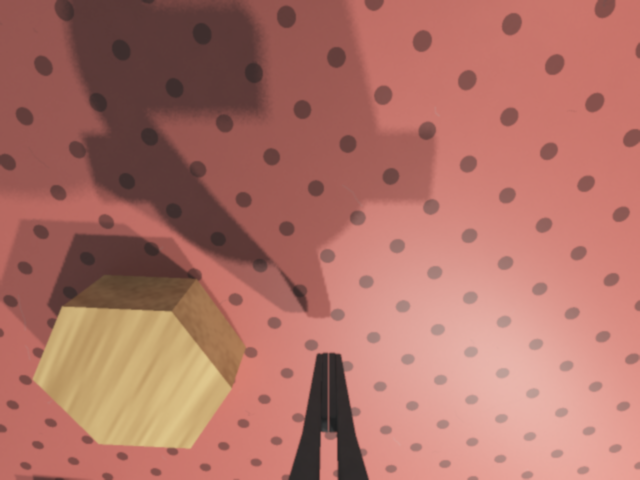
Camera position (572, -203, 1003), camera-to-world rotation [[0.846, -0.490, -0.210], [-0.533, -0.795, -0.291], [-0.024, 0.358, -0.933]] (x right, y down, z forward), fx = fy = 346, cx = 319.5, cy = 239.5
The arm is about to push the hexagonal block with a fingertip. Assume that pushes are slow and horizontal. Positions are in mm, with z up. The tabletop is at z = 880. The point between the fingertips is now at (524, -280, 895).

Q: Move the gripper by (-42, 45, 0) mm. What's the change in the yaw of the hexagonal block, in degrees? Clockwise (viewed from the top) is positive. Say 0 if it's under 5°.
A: -22

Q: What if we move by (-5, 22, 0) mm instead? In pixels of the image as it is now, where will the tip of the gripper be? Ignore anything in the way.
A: (286, 323)
